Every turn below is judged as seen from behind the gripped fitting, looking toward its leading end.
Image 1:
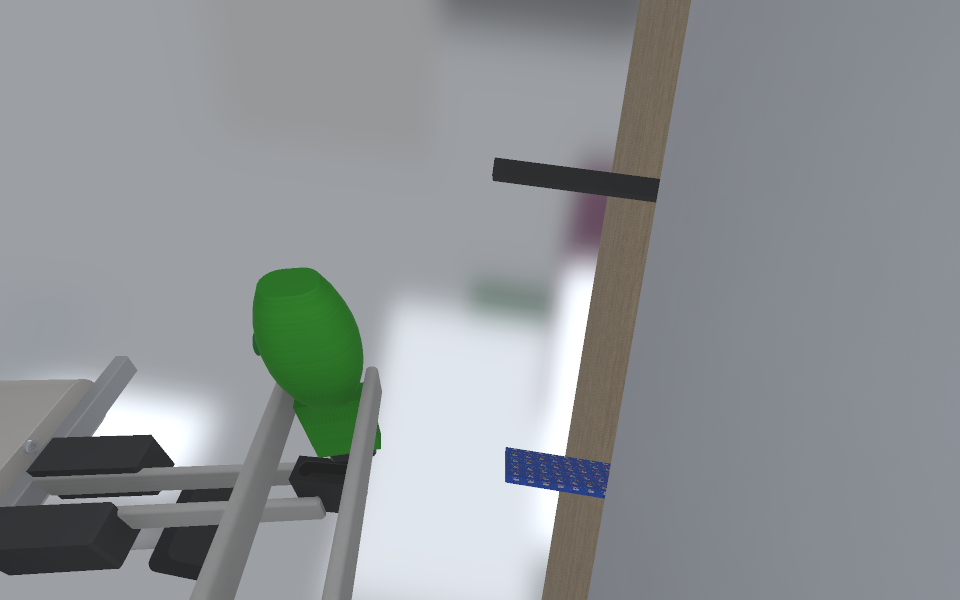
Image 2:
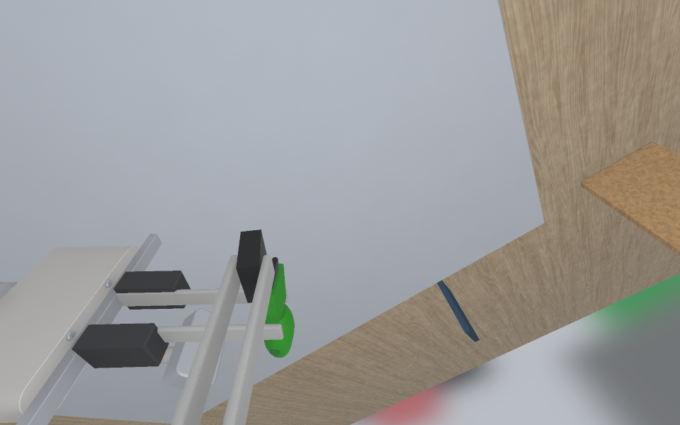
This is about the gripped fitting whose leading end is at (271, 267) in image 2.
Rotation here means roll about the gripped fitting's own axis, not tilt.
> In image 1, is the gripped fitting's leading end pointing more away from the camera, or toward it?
away

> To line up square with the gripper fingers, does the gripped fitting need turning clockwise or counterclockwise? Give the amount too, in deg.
6 degrees clockwise
